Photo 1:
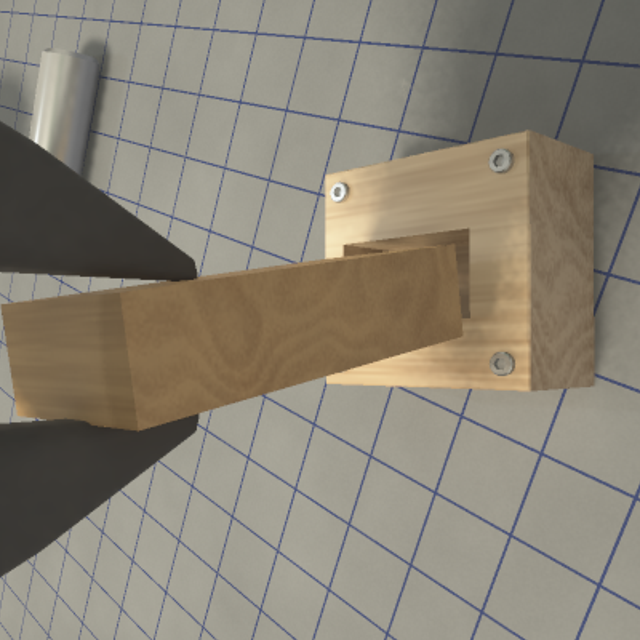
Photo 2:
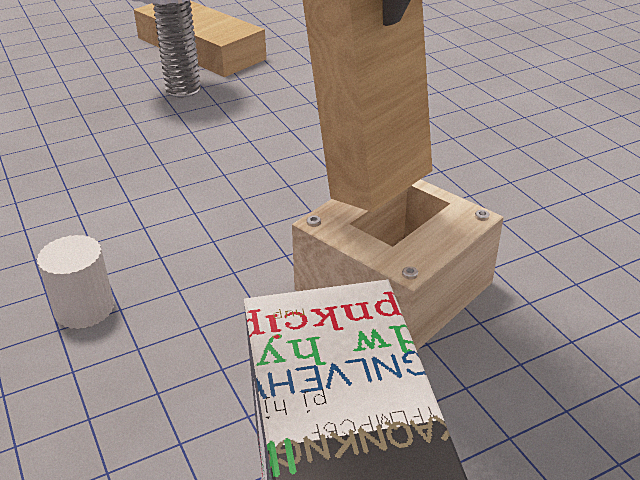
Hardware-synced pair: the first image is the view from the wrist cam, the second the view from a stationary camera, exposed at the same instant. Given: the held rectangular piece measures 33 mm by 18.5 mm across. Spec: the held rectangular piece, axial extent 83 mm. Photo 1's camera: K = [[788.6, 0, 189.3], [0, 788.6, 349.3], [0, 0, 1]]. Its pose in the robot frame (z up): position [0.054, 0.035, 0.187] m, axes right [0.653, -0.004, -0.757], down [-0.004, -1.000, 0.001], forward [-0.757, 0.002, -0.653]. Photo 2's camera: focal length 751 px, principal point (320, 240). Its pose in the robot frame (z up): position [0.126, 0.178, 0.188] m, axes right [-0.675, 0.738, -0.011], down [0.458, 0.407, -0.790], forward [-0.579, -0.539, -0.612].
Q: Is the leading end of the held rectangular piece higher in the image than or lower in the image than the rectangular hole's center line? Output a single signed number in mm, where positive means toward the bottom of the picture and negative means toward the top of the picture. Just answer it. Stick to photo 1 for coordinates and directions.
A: 3.8
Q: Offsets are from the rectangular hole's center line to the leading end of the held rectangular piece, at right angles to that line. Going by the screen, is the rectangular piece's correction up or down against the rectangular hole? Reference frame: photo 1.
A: The correction is up on the screen.
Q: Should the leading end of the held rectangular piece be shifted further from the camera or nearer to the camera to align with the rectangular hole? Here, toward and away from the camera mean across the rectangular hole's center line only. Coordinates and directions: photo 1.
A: further
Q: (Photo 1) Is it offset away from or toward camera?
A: Toward
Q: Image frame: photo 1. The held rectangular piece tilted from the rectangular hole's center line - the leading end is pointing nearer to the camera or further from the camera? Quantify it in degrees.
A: further, 1.3°
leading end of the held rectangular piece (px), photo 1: (389, 295)
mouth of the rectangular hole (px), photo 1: (402, 278)
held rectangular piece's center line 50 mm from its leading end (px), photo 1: (221, 329)
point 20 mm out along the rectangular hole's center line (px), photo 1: (348, 273)
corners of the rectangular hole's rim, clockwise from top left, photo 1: (343, 244), (469, 228), (470, 318), (343, 323)
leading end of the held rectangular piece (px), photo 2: (382, 184)
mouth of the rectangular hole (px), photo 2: (400, 213)
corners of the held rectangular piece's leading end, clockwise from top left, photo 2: (330, 198), (390, 160), (432, 171), (372, 212)
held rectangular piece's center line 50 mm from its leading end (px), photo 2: (368, 41)
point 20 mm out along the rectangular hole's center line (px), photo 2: (403, 165)
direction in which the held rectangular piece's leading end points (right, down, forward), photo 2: [0.13, 0.85, 0.52]
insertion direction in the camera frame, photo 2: [0.01, 0.79, 0.61]
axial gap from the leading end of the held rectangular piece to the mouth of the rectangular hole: 13.1 mm
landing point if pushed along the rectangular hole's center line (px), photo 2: (380, 215)
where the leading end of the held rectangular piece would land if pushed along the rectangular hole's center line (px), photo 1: (423, 297)
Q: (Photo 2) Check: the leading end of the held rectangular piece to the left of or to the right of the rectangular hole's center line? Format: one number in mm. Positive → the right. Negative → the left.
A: -7.0
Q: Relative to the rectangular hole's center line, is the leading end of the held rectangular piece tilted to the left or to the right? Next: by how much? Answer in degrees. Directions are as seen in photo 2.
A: right, 7.5°
